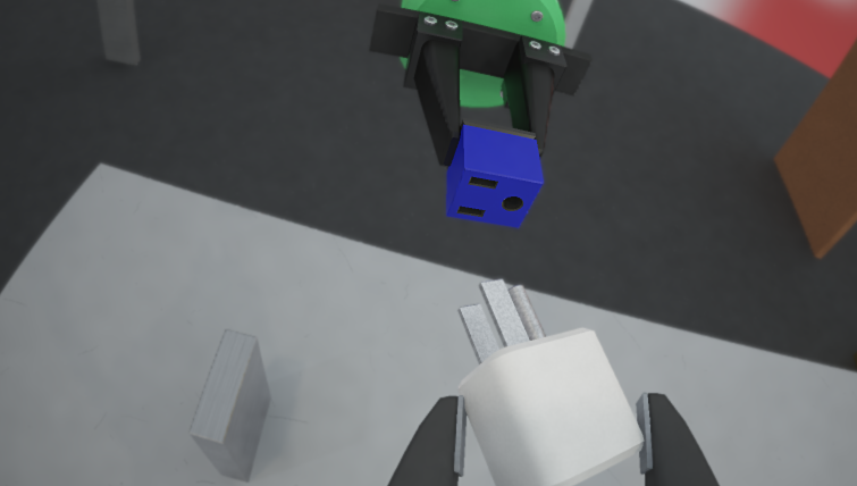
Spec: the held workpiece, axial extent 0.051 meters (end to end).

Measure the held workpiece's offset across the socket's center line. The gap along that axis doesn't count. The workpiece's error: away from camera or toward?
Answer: Toward the camera.
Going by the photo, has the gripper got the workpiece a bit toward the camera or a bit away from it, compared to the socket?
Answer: A bit toward the camera, 1 mm.
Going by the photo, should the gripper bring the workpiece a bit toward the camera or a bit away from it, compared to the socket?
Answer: A bit away from the camera, 1 mm.
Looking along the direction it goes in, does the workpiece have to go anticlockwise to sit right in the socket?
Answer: Yes
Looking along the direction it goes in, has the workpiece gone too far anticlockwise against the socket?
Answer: No
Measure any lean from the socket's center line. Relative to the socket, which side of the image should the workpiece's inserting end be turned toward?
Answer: Right
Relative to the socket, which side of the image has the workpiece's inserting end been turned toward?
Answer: Left
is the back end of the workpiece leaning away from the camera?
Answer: yes
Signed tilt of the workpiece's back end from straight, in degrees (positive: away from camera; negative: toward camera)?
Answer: +11°
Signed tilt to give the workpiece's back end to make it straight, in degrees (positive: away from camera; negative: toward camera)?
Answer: -11°
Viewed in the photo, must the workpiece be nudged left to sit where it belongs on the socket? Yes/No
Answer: No
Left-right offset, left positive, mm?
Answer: 1 mm
